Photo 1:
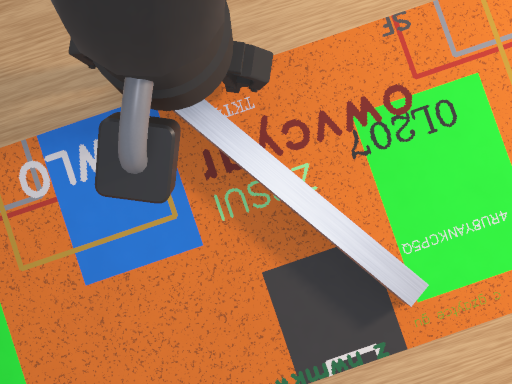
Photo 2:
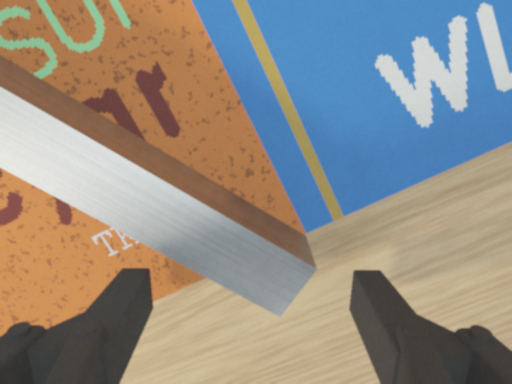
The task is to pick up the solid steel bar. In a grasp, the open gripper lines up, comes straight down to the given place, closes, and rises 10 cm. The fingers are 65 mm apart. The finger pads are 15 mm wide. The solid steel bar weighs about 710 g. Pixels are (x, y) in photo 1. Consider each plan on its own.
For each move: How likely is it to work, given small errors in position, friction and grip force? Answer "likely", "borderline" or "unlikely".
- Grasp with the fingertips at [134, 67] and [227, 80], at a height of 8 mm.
unlikely
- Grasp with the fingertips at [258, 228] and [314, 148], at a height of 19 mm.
likely
